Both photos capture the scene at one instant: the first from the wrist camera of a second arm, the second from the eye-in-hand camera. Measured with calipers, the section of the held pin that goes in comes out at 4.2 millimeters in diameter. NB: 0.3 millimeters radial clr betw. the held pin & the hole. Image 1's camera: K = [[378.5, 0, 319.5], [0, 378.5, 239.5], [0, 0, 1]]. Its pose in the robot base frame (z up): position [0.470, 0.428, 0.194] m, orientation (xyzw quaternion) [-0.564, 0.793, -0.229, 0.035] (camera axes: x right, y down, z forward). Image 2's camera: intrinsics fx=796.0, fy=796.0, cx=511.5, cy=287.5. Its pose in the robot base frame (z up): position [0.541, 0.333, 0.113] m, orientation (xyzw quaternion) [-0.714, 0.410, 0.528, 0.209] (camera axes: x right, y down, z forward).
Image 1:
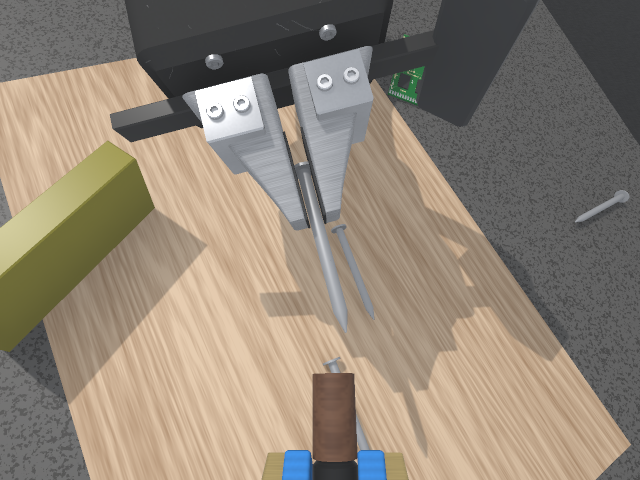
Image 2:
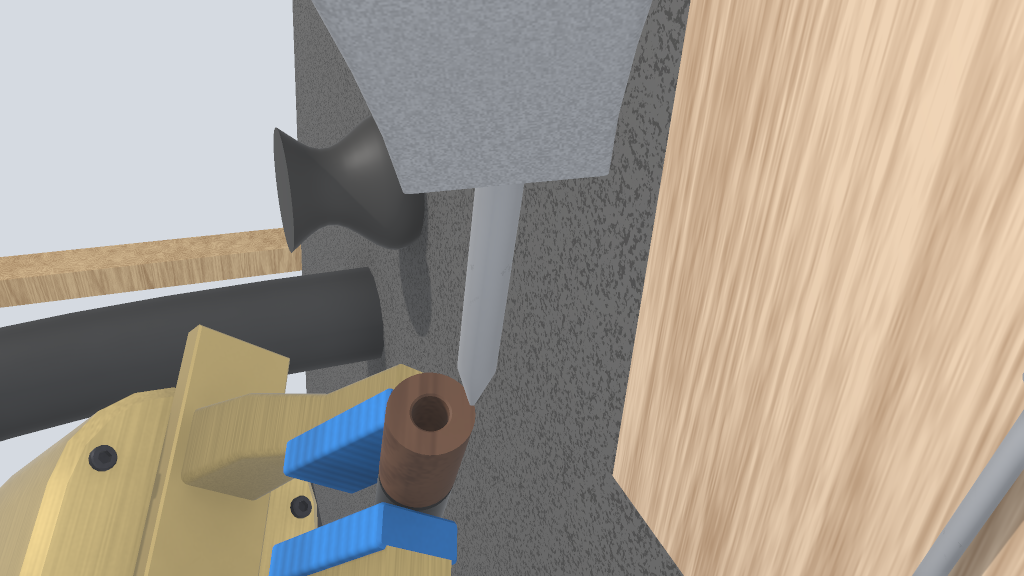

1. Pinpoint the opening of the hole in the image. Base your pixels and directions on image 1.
[333, 373]
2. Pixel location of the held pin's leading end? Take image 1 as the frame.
[346, 332]
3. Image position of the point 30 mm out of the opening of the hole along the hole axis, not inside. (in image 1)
[330, 267]
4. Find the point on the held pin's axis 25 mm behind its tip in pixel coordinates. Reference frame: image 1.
[324, 252]
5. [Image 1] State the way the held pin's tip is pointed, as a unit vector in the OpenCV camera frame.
[0.24, 0.92, -0.31]
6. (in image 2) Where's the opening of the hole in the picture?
[430, 412]
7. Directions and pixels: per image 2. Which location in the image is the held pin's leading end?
[472, 403]
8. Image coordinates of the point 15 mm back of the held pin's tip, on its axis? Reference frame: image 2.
[484, 309]
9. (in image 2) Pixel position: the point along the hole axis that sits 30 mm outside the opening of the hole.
[461, 281]
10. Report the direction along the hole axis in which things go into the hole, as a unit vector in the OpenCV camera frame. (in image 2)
[-0.18, 0.55, 0.82]
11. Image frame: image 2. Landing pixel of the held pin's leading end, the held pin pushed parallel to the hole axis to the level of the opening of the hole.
[459, 442]
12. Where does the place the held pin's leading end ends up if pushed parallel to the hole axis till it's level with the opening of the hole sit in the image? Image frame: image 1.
[347, 373]
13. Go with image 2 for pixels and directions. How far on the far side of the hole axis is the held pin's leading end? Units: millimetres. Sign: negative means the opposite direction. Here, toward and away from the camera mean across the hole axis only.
-2.9
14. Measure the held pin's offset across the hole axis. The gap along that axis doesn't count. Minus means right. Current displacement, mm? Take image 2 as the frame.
-4.4 mm
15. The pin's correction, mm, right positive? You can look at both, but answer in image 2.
-4.4 mm
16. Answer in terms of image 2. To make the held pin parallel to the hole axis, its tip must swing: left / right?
left
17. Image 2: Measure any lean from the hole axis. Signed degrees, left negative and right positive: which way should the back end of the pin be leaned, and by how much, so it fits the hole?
+6°
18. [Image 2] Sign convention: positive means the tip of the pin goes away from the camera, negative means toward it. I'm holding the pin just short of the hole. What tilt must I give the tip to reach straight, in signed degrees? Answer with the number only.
12
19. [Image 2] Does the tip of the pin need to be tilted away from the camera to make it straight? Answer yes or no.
yes
